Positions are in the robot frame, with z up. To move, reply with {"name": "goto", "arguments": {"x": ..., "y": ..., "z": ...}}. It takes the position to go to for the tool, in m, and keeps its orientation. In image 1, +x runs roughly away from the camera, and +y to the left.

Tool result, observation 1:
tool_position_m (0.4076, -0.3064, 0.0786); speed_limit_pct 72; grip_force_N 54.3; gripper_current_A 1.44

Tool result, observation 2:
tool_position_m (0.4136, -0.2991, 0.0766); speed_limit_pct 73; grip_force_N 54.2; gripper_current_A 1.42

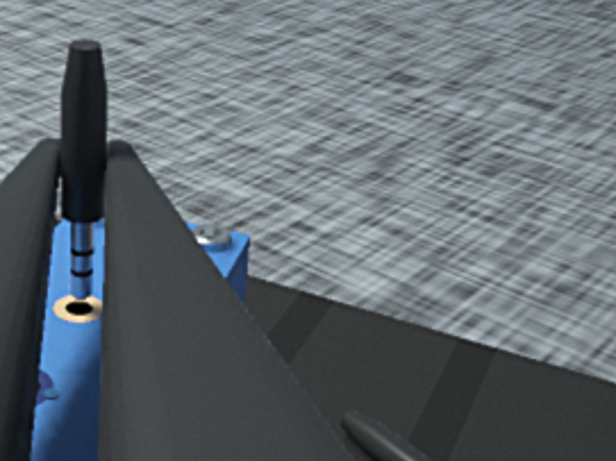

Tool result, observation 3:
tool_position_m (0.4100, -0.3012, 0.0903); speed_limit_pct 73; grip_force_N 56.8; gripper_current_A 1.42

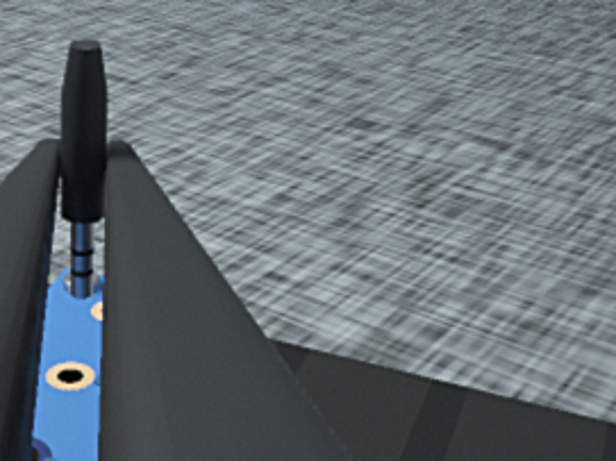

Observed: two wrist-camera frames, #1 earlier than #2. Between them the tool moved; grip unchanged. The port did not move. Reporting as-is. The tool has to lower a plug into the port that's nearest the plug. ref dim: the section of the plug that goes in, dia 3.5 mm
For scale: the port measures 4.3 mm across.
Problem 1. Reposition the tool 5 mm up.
{"name": "goto", "arguments": {"x": 0.4100, "y": -0.3012, "z": 0.0953}}

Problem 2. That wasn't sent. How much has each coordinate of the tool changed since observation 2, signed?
(-0.0036, -0.0021, 0.0137)
